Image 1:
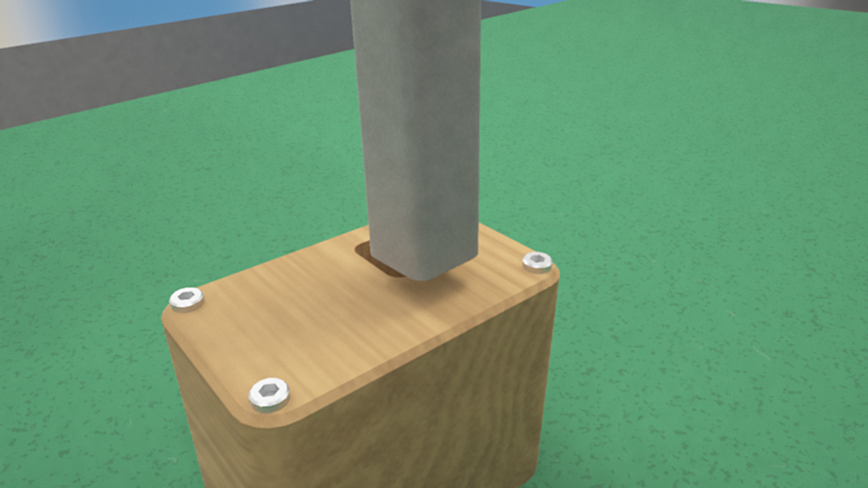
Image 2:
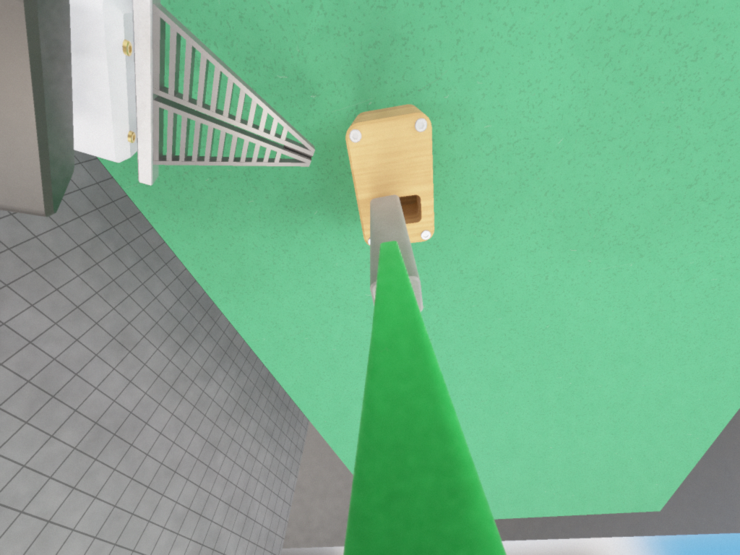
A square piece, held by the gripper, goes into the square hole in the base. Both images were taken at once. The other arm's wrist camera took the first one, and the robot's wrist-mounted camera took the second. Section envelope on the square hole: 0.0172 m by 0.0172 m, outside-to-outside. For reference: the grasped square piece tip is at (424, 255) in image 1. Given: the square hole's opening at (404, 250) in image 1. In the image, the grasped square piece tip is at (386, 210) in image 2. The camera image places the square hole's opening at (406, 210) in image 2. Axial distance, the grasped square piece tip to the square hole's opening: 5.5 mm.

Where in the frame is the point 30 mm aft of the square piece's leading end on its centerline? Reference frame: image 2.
(389, 233)
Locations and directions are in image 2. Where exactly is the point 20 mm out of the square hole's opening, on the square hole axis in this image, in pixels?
(409, 224)
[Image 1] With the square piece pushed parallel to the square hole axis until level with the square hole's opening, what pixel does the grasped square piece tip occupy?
(424, 279)
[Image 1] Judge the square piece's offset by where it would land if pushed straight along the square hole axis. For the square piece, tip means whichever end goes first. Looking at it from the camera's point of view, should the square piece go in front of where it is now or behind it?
behind
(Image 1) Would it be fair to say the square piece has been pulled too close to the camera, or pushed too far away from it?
pulled
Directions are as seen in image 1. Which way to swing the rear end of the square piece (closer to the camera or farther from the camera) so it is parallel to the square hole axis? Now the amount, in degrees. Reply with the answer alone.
closer, 2°
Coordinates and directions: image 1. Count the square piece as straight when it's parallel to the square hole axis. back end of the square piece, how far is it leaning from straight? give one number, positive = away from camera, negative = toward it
+2°
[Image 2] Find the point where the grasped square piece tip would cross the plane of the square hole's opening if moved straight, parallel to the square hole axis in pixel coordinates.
(386, 206)
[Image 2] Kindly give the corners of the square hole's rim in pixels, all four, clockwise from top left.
(390, 198), (420, 194), (422, 222), (393, 225)
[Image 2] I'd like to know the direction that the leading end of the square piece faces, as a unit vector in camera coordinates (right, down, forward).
[0.00, -0.57, 0.82]
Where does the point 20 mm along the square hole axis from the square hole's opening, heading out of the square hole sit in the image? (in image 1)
(402, 163)
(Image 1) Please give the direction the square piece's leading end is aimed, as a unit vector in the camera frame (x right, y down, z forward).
[0.03, 0.88, 0.47]
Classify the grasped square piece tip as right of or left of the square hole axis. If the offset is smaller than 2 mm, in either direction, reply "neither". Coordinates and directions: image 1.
right
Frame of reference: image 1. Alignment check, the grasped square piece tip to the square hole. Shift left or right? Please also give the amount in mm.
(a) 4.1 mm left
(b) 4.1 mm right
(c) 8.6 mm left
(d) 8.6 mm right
a
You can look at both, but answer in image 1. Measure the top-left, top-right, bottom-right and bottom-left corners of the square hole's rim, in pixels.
(348, 247), (410, 224), (461, 253), (396, 281)
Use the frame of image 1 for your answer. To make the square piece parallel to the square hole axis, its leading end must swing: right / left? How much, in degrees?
left, 1°
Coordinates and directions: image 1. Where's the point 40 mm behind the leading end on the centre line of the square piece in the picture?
(417, 43)
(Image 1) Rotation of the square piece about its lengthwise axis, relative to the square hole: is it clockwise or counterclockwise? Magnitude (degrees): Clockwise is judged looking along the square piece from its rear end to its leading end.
counterclockwise, 2°
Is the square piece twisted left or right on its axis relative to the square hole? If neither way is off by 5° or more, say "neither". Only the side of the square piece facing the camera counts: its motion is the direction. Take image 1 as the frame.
neither
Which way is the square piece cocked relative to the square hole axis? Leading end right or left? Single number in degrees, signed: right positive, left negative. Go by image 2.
-2
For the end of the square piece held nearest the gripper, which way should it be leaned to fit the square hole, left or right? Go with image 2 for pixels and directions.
left
